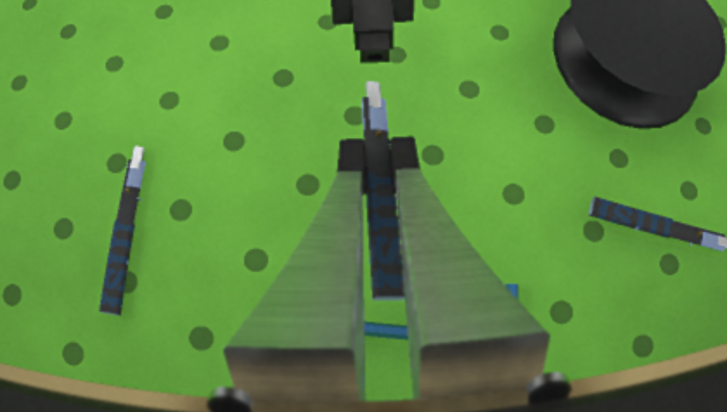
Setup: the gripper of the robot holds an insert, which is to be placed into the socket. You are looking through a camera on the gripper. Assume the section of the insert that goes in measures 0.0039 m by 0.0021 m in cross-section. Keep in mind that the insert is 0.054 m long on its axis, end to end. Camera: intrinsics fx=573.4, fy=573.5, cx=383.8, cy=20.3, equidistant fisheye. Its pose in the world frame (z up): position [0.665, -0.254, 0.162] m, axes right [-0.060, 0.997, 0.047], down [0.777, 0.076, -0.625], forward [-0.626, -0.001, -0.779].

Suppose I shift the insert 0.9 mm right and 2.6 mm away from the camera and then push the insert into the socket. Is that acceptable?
No. Roll the insert 17 degrees counterclockwise, as seen from its tail end. Then make that move, and push it straight in.

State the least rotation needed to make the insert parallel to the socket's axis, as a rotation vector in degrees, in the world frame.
[0, 2, -1]

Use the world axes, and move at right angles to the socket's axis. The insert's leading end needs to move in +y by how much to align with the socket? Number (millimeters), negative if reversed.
+1.0

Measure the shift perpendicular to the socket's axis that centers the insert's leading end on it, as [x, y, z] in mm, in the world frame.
[0.0, 1.0, -2.6]

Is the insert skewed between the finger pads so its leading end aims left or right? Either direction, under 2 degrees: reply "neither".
neither

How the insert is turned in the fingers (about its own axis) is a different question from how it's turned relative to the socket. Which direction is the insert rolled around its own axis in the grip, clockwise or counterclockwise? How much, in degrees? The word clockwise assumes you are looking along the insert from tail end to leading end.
Hard to tell from this view: probably between 52 degrees clockwise and 7 degrees clockwise. I'd look again from closer, or from another side.
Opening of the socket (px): [374, 56]
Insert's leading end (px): [372, 84]
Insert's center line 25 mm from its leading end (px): [379, 174]
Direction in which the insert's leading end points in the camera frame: [-0.07, -0.74, 0.67]
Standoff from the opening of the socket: 10.4 mm
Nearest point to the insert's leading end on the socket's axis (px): [376, 89]
